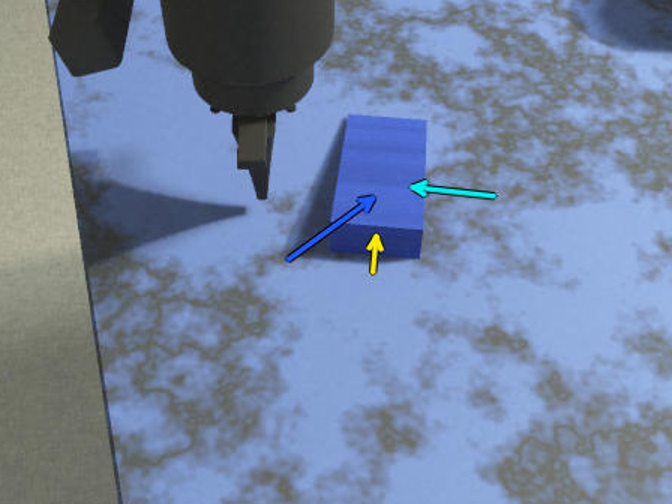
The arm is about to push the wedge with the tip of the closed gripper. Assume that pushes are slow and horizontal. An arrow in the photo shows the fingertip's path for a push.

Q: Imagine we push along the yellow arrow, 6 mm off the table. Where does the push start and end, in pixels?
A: From [372, 272] to [376, 236]

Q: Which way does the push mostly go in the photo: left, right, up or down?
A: up

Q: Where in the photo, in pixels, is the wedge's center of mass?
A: [380, 191]

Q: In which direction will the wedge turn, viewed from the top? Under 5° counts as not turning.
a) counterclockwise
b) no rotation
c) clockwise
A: b
